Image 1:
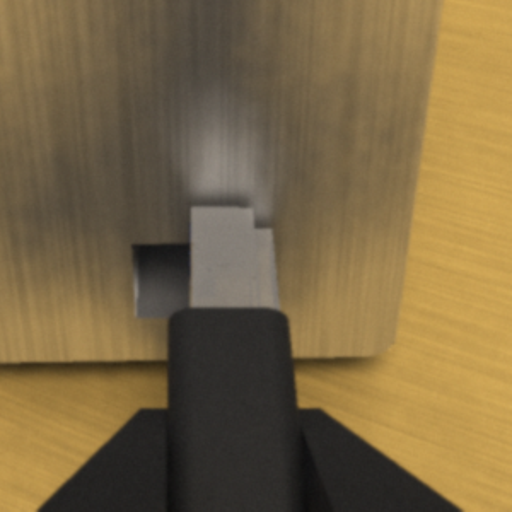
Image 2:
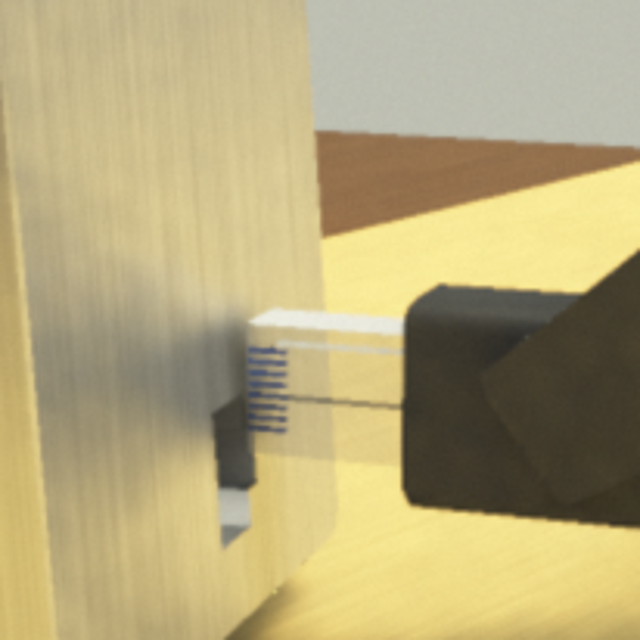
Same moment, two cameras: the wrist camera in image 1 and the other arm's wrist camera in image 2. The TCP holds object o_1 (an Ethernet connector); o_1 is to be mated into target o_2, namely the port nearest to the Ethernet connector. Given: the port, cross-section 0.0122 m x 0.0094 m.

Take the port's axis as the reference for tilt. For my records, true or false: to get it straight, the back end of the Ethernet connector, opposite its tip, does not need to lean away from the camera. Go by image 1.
True

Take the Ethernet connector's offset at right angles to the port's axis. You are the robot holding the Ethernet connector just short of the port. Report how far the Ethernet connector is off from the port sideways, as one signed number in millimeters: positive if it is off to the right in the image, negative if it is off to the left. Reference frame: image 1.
+6.3 mm

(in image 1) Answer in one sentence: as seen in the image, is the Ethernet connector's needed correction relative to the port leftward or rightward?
Its needed correction is leftward.

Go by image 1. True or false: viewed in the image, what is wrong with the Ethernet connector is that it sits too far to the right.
True

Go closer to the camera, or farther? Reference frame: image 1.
Farther.
